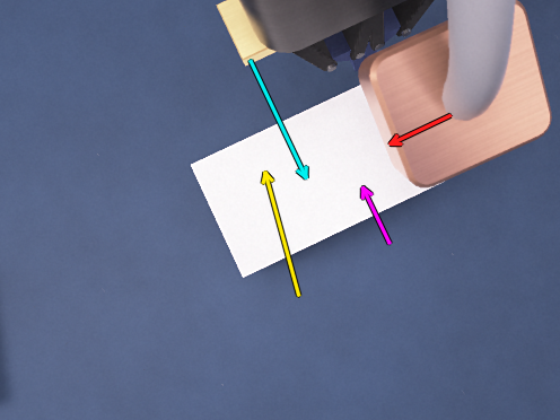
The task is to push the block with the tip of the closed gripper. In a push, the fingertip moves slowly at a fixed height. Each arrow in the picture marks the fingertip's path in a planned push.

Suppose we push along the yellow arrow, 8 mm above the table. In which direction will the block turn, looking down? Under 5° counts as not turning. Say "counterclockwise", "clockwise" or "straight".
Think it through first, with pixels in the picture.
The push goes from (298, 295) to (265, 172).
In the picture, it goes mostly up.
The center of mass is at (322, 177).
The push's line passes left of the center of mass.
Pushing up, left of the center of mass, turns it clockwise.
Answer: clockwise
